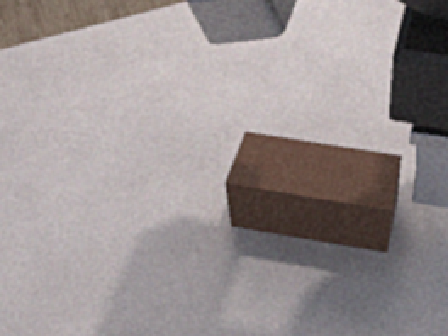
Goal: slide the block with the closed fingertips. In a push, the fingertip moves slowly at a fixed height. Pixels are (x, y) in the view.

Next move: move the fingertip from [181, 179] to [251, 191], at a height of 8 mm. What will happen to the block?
It slides along with almost no turn.
